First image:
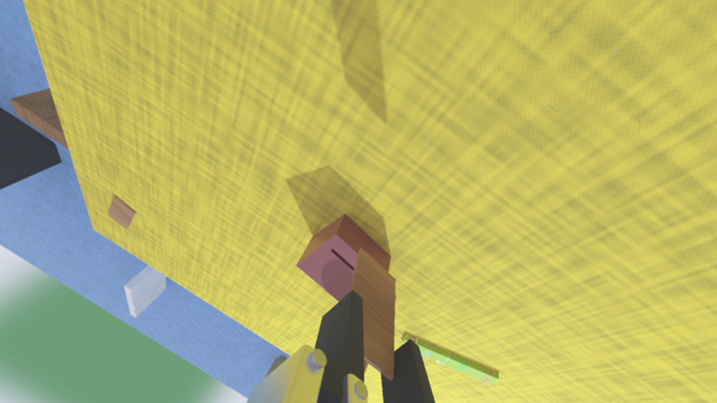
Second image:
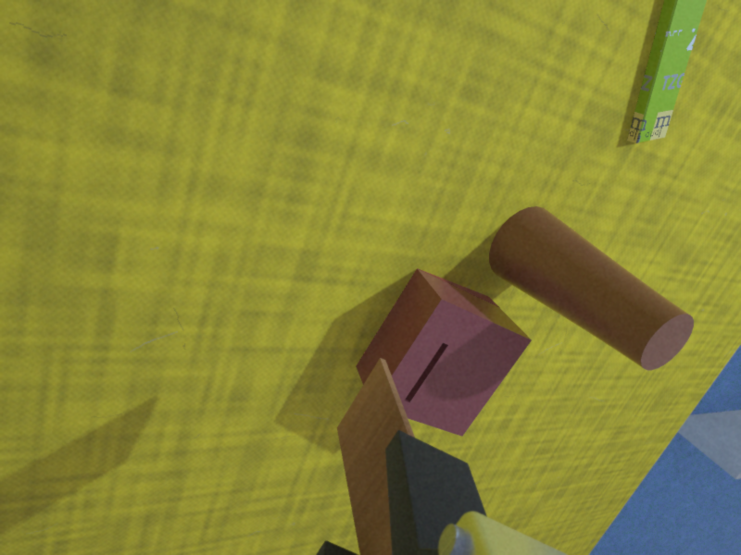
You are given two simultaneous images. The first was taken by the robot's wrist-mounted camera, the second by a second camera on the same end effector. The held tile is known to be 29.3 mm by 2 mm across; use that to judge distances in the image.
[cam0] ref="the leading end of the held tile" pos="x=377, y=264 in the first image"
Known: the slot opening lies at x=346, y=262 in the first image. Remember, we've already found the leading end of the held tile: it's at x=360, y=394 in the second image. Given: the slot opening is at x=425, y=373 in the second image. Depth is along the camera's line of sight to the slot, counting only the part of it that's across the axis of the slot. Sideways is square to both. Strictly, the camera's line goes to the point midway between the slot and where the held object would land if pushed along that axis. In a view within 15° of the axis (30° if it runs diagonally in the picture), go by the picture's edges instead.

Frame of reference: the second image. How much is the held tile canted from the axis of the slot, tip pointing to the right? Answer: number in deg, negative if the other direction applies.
3
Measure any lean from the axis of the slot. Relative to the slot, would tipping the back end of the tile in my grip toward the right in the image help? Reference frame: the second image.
Yes
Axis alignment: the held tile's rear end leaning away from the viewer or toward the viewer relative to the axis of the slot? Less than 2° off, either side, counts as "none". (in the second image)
Toward
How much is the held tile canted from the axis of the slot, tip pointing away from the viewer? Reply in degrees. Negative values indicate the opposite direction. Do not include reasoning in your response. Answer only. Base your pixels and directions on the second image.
4
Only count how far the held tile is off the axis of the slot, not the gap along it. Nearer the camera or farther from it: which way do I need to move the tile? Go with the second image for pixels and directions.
Farther from it.
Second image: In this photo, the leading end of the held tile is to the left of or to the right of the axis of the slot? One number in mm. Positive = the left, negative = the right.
25
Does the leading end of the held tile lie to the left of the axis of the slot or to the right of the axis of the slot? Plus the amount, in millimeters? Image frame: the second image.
Left, 25 mm
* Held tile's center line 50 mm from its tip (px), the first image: x=369, y=334
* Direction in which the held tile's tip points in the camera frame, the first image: [0.13, -0.42, 0.90]
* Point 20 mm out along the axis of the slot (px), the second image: x=444, y=404
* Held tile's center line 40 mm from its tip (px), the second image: x=385, y=484
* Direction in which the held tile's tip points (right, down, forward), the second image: [-0.16, -0.38, 0.91]
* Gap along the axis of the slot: 31 mm
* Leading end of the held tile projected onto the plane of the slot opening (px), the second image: x=341, y=343
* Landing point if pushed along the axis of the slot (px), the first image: x=383, y=234
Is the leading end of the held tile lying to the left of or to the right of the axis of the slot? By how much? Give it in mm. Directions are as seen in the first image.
Right, 20 mm
